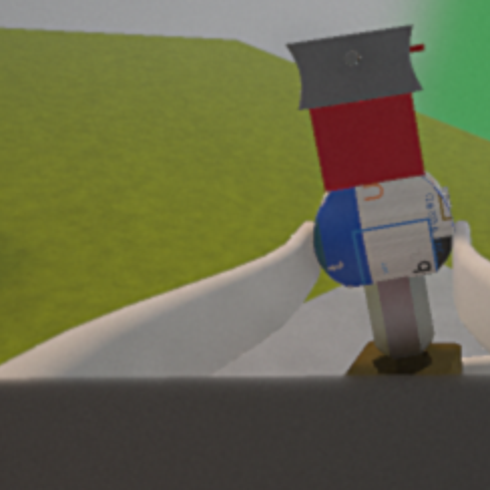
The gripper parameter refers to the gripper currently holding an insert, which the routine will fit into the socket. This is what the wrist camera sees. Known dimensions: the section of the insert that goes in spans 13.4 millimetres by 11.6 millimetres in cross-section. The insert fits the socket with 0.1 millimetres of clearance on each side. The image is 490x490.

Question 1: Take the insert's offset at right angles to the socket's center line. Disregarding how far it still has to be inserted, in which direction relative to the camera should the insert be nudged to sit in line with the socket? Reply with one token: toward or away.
toward
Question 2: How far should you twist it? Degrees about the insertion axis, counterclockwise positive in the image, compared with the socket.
-17
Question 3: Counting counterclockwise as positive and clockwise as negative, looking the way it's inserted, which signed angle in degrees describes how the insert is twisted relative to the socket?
17°
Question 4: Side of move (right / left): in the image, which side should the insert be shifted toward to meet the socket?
Left
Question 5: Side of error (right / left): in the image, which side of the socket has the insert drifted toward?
Right
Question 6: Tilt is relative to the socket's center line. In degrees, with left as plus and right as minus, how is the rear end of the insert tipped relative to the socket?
+5°
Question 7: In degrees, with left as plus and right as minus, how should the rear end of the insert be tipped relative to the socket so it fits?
-5°
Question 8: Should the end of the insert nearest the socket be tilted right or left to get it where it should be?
left
